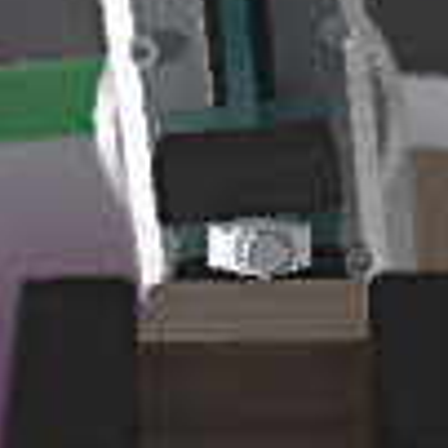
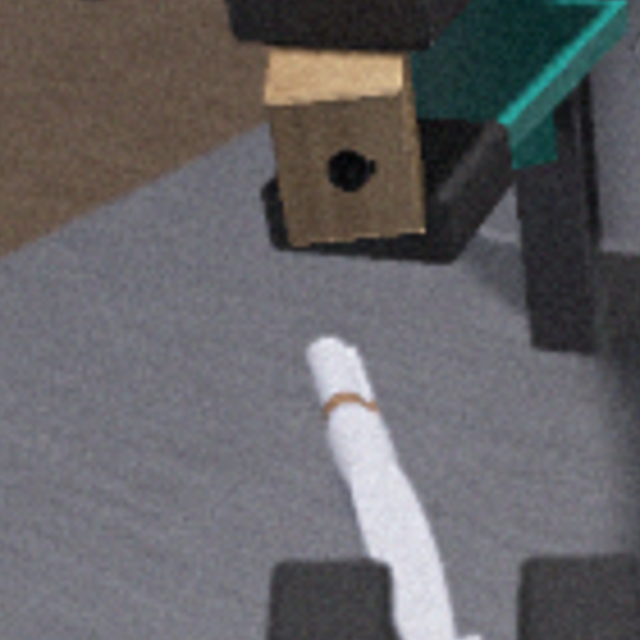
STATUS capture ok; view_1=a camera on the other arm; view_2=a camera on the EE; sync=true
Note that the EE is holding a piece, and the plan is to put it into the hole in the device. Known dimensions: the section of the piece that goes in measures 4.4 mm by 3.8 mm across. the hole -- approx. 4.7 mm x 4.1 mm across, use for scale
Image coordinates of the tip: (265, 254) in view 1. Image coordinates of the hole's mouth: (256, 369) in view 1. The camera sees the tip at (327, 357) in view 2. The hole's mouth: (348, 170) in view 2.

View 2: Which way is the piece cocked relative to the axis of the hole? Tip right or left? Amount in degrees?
left, 11 deg
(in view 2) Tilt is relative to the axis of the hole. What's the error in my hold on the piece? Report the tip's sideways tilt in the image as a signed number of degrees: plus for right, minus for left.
-11°
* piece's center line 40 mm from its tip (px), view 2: (415, 619)
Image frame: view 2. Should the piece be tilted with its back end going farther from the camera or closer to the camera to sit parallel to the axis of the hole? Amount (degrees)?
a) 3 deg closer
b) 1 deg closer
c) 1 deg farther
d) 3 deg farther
d
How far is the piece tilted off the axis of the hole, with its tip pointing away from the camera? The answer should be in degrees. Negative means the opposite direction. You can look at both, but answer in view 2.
3
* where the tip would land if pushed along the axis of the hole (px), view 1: (269, 357)
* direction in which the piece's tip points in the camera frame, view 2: [-0.23, -0.61, 0.76]
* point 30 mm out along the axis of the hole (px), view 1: (254, 277)
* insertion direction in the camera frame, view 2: [-0.04, -0.65, 0.76]
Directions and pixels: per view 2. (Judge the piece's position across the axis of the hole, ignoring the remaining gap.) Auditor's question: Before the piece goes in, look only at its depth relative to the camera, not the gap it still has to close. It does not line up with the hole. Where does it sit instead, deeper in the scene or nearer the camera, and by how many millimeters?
Deeper in the scene, 1.2 mm
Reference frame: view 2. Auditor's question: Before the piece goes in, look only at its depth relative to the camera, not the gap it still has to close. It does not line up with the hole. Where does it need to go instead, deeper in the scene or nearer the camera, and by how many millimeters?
Nearer the camera, 1.2 mm
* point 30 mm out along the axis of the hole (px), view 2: (338, 318)
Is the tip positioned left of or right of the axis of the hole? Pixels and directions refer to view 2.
left
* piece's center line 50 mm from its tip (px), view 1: (259, 242)
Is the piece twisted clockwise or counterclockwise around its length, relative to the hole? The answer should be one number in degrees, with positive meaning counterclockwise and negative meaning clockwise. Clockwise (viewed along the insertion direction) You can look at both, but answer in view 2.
1
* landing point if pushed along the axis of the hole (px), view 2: (339, 181)
